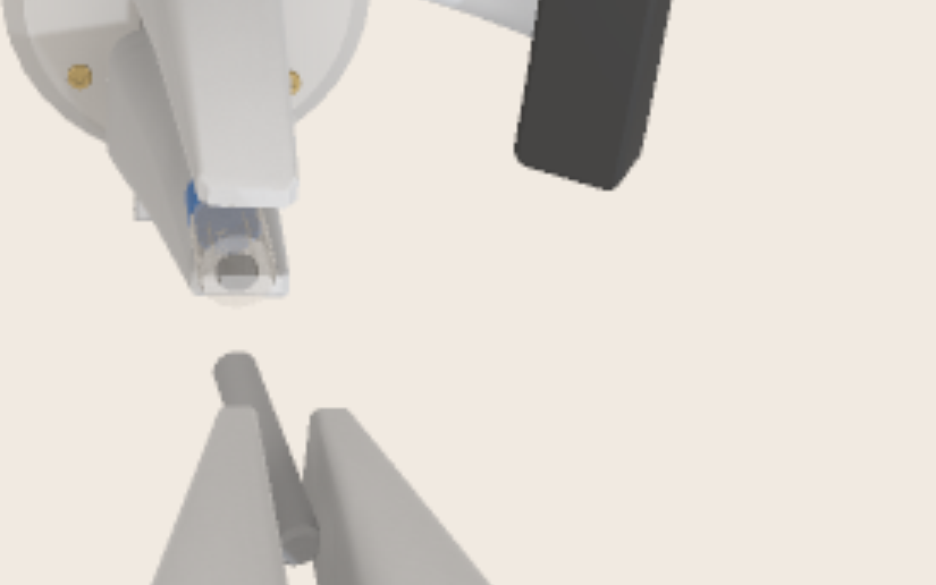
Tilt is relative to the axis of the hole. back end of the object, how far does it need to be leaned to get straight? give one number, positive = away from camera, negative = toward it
-5°

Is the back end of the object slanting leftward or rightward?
It slants rightward.

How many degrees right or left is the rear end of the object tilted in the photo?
6° right.

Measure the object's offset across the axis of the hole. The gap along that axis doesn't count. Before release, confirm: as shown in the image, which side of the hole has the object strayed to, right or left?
Left

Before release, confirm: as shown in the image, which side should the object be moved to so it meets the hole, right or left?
Right

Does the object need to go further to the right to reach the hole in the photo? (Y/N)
Y
